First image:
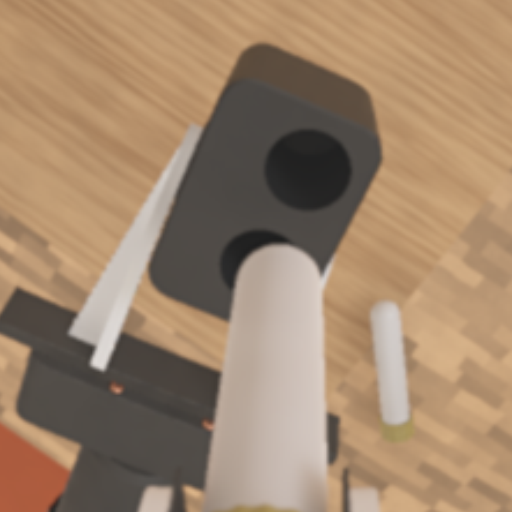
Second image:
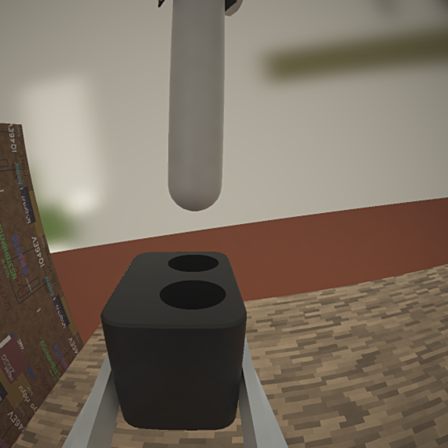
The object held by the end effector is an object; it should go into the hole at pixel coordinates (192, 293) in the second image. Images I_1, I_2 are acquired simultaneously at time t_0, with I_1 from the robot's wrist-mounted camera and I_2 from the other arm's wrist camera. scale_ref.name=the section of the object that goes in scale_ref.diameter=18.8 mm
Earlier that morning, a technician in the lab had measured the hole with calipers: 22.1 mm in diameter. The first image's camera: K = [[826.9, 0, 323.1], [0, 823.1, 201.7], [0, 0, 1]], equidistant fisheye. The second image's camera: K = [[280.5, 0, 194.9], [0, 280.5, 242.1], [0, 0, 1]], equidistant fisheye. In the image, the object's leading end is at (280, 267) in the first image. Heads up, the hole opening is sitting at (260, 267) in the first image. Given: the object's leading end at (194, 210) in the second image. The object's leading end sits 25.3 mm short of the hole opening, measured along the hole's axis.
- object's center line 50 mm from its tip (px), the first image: (271, 399)
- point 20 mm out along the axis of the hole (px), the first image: (255, 303)
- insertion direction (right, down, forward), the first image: [0.00, -0.37, 0.93]
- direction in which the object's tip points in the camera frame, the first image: [-0.02, -0.40, 0.92]
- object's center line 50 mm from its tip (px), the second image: (197, 70)
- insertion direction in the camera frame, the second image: [0.01, 0.96, 0.27]
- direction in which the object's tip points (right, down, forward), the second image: [-0.02, 0.95, 0.30]
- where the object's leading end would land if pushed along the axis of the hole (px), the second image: (195, 276)
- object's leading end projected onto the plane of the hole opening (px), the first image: (285, 224)
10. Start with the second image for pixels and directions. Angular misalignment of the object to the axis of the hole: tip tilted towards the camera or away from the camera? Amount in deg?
away, 1°
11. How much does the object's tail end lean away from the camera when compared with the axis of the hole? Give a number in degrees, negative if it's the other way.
-1
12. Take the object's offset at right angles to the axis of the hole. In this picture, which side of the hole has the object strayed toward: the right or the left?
It has strayed toward the right.
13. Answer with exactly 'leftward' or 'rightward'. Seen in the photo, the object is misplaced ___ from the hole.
rightward
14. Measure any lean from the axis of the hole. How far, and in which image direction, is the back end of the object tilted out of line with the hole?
2° to the right
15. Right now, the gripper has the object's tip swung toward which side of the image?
Left
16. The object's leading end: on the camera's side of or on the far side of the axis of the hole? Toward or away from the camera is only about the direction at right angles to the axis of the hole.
far side
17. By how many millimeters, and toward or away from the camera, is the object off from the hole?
14.1 mm away from the camera.
